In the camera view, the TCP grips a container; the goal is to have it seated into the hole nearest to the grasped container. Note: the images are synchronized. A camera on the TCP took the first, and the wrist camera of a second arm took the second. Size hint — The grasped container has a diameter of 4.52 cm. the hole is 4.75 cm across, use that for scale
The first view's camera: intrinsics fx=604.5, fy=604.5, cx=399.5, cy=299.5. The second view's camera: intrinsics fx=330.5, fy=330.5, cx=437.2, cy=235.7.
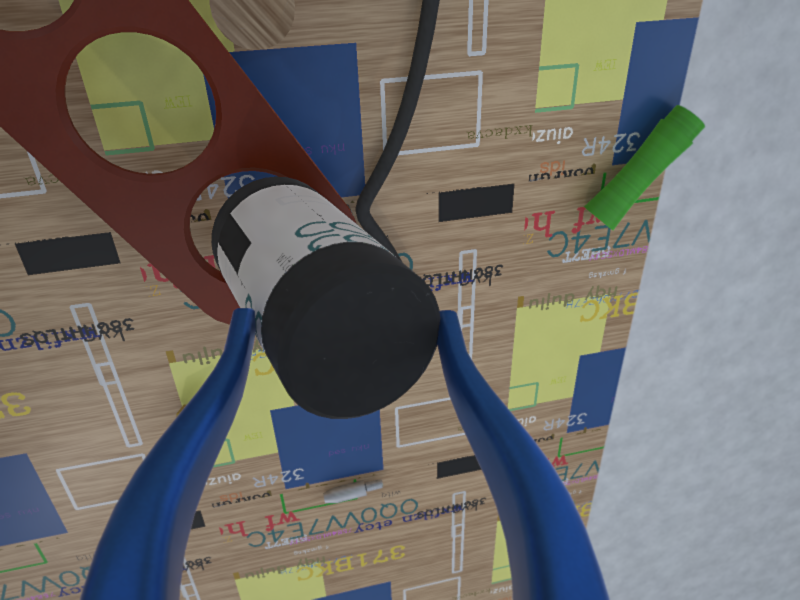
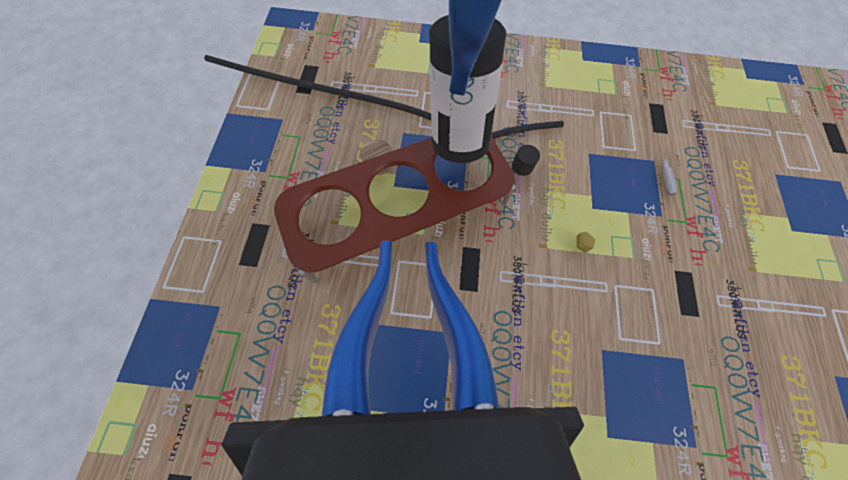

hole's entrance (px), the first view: (253, 231)
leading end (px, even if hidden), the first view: (273, 236)
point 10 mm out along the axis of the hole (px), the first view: (254, 242)
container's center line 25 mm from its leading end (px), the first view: (294, 261)
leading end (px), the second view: (460, 145)
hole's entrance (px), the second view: (463, 164)
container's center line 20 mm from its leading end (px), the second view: (462, 123)
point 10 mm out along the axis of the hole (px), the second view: (464, 157)
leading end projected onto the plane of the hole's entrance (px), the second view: (458, 155)
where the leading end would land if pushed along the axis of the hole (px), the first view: (271, 219)

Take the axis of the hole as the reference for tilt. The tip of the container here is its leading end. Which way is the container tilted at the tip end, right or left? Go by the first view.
Left

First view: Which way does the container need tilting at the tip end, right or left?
Right

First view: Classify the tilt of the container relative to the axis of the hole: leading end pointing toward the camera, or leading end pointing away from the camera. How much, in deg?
5° away

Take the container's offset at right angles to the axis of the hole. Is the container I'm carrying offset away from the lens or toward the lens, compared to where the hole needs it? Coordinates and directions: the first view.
It's offset toward the lens.

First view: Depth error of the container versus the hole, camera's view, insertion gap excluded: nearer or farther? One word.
nearer

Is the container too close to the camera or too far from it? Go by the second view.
Too far

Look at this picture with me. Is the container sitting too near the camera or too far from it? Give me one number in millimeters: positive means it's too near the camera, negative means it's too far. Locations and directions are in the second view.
-7.1 mm

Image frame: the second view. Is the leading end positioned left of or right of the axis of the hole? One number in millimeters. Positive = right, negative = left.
-4.7

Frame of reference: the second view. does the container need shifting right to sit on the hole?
yes
